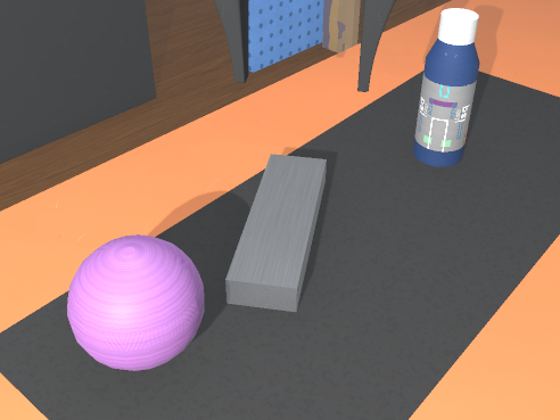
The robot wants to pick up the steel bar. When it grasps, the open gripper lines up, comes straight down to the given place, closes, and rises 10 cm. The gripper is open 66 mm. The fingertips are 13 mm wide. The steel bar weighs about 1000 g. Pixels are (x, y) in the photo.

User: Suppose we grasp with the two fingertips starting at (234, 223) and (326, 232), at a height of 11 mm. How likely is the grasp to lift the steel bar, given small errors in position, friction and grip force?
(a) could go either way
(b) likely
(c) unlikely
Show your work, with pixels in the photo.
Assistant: Way in: clear.
The fingers overlap it by 10 mm from their tips.
Width at the pads: 44 mm
Once gripped, the pads press on it head-on.
Weight: about 1000 g
Center of mass: (282, 223), 5 mm horizontally from the middle of where it's gripped
The pads can hold that.
Answer: b
